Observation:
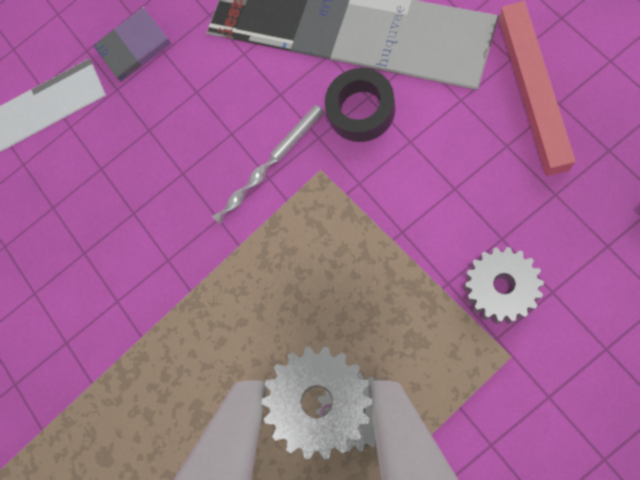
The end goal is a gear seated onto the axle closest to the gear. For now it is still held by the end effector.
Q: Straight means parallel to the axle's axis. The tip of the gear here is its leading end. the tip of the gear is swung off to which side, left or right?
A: left

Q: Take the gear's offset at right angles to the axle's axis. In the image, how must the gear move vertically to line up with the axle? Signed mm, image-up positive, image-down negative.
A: -2.6 mm

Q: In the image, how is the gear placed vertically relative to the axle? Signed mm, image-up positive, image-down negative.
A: +2.6 mm

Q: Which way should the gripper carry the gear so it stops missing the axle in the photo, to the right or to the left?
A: It should carry it to the right.

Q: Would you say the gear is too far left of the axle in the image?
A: Yes

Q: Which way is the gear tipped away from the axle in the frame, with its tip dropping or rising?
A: dropping

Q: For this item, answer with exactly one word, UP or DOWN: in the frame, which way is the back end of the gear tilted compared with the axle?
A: UP

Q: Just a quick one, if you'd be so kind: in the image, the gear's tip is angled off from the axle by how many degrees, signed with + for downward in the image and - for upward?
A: +2°
